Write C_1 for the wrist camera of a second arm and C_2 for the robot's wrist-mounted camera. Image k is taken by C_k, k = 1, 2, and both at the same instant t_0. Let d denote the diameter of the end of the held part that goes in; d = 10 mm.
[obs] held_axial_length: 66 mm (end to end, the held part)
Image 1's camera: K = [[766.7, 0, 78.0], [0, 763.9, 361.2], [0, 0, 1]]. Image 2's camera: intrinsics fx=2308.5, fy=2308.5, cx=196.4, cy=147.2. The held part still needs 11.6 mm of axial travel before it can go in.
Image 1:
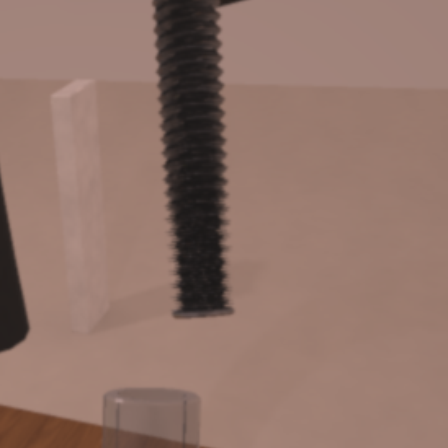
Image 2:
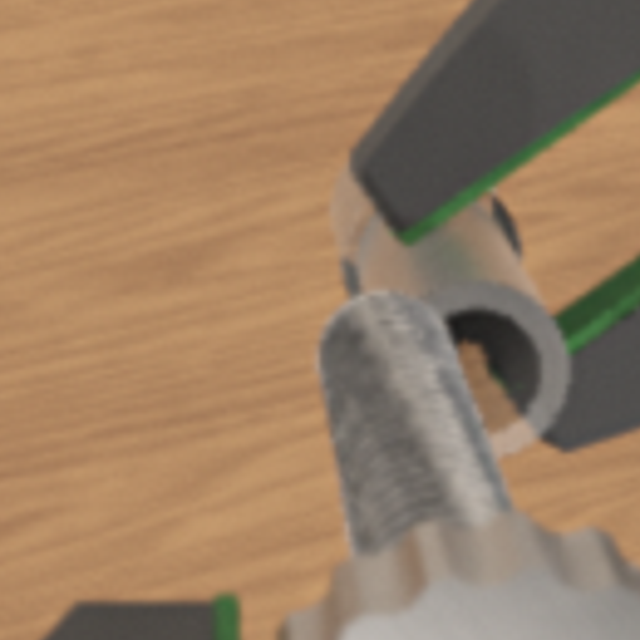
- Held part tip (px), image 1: (203, 315)
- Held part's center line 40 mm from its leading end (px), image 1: (188, 46)

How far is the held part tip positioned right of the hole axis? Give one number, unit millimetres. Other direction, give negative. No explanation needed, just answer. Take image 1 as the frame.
7

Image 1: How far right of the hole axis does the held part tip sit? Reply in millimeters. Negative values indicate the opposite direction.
7
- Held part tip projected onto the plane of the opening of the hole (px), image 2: (374, 316)
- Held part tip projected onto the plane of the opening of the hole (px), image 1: (200, 390)
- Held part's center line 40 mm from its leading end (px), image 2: (446, 579)

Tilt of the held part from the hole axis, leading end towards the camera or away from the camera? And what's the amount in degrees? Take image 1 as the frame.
0 degrees
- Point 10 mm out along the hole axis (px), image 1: (153, 327)
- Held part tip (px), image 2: (383, 352)

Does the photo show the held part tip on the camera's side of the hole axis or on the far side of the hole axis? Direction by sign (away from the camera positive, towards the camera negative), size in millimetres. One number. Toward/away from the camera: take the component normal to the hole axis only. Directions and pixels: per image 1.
5

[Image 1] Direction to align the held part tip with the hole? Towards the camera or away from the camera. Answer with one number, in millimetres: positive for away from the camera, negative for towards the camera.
-5
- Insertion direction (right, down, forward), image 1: [-0.01, 0.99, 0.12]
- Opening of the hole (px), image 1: (151, 394)
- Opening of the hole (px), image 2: (475, 372)

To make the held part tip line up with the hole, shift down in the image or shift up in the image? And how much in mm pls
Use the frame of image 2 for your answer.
Down, 4 mm

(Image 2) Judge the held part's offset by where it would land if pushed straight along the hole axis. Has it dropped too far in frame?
No

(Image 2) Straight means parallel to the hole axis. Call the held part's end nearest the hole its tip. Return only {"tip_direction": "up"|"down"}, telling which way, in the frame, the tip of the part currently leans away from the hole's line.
{"tip_direction": "up"}

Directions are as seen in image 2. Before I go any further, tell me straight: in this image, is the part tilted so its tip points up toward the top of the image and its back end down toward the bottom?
Yes
